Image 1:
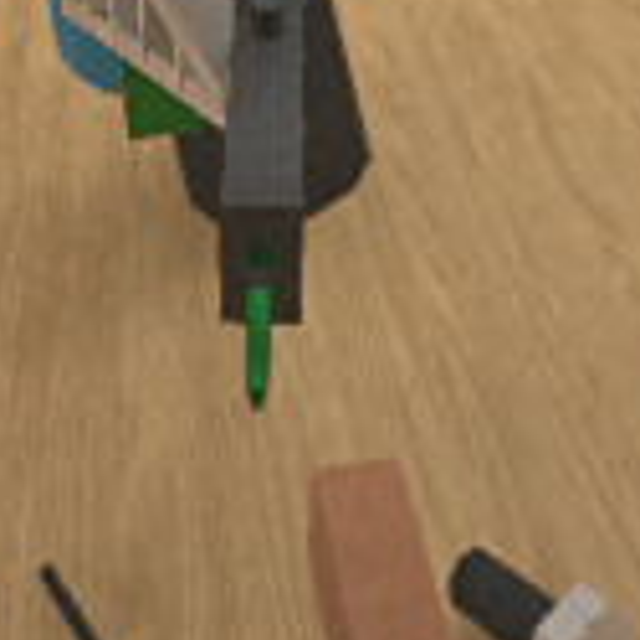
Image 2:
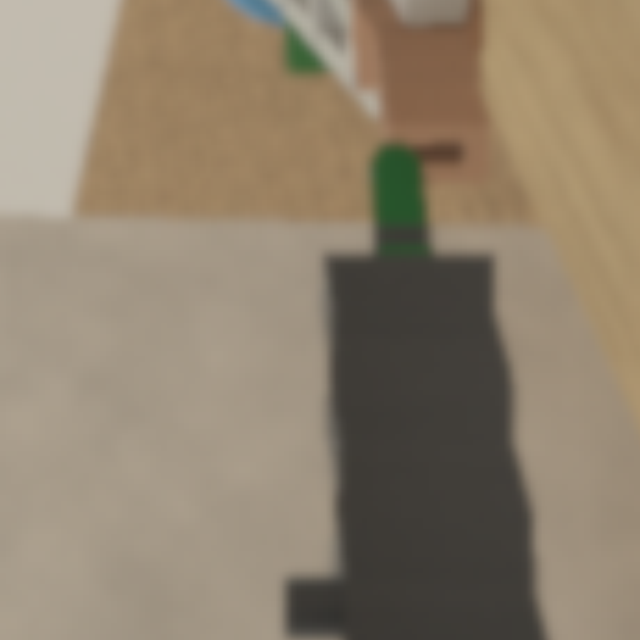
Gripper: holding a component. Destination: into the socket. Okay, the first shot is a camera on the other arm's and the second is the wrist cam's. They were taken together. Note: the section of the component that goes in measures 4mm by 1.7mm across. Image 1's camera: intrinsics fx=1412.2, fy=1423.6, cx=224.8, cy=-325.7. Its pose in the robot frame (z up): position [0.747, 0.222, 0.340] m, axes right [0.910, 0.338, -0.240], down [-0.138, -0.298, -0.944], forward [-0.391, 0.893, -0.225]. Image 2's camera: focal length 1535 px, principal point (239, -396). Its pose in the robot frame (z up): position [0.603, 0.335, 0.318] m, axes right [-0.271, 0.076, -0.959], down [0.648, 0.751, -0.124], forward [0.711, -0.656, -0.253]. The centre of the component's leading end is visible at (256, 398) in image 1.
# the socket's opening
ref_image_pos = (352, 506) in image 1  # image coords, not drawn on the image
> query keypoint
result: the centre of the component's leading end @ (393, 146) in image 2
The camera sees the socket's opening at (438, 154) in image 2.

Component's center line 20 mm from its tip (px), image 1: (263, 178)
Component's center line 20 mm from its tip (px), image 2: (418, 411)
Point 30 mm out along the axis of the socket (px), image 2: (499, 497)
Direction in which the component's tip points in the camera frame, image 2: [0.01, -0.53, 0.85]
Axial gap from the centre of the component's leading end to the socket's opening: 5 mm
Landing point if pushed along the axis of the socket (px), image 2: (387, 99)
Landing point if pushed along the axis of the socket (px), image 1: (271, 472)
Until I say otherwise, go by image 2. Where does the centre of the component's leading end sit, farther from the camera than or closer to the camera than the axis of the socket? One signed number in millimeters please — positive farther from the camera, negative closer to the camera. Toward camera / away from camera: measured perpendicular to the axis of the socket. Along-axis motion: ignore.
-6
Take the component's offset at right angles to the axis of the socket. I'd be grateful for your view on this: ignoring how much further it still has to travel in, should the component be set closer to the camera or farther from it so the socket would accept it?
farther
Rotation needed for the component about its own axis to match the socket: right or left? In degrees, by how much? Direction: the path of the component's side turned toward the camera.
1 degree left
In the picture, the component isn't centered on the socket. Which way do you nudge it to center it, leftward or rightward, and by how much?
Rightward, 3 mm
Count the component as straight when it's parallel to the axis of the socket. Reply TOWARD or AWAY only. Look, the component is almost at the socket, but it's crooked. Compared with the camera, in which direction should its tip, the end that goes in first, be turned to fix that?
AWAY
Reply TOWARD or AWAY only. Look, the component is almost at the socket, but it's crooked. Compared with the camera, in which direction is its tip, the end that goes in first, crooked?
TOWARD
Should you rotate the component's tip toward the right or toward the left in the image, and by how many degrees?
Toward the left, 2°
